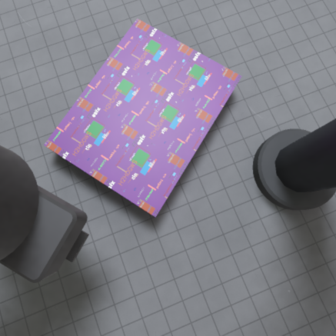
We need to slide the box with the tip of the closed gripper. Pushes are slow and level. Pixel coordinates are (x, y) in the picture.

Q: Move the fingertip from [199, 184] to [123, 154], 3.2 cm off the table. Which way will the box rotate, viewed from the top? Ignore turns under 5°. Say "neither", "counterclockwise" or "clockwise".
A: clockwise
